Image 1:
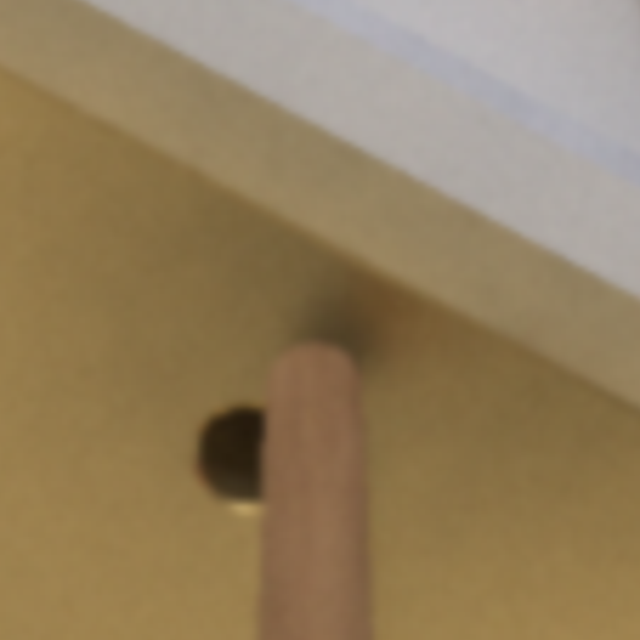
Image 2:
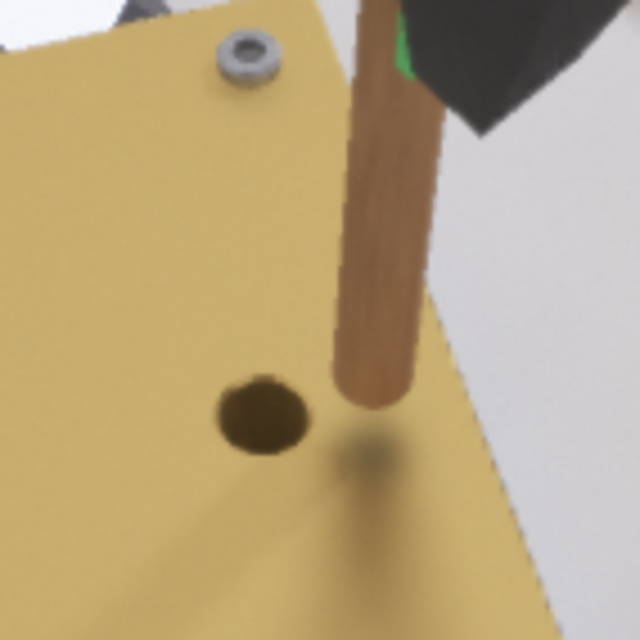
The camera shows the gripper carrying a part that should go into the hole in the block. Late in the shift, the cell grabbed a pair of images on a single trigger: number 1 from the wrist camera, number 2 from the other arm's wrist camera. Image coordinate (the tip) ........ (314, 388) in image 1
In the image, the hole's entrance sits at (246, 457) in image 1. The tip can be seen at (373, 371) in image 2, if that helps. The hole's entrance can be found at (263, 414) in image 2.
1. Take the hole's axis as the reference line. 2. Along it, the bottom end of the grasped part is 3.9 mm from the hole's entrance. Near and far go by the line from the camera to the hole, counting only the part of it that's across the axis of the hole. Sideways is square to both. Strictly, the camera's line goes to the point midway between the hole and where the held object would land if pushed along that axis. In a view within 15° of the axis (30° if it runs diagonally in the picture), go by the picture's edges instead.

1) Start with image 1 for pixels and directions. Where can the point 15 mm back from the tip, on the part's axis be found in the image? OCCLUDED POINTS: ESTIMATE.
(314, 509)

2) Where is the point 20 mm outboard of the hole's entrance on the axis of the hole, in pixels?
(171, 579)

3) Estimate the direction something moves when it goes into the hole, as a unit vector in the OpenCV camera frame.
[0.15, -0.31, 0.94]

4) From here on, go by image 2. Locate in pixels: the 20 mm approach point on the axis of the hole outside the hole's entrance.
(260, 198)

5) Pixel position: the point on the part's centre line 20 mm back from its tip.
(388, 207)

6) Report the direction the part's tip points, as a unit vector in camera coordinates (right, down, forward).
[0.00, 0.40, 0.92]

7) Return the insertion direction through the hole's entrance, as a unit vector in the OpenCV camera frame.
[0.02, 0.56, 0.83]

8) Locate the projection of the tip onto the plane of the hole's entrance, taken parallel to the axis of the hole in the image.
(371, 411)

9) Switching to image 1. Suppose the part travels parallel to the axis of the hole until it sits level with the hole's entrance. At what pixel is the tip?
(326, 369)

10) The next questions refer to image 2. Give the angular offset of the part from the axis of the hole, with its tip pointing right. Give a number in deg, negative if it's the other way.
-1.4

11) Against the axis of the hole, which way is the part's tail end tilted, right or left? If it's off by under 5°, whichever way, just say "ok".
ok

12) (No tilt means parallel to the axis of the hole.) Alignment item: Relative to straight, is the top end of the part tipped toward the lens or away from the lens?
The top end is tipped 10.4° toward the lens.
